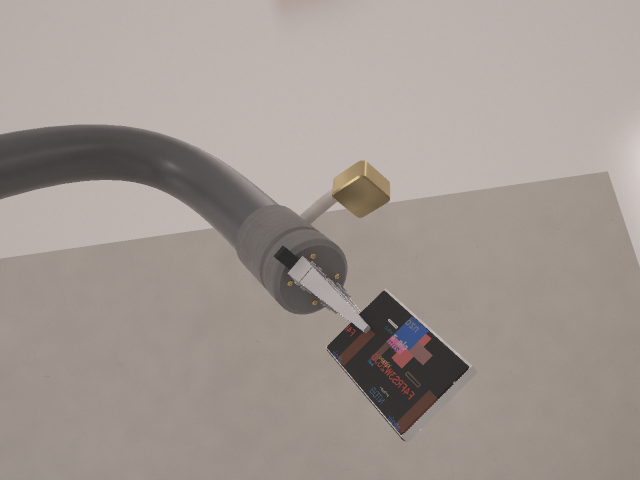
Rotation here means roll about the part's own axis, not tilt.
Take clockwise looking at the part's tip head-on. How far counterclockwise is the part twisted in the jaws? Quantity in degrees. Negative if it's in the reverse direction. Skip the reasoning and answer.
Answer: -5
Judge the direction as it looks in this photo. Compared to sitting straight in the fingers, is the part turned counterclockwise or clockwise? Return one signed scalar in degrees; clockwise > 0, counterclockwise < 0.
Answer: 5
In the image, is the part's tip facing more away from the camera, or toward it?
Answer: Toward
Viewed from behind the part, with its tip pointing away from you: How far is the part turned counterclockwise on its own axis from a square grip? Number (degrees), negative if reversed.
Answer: 5
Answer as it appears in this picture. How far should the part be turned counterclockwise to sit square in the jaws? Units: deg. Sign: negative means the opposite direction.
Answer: 5
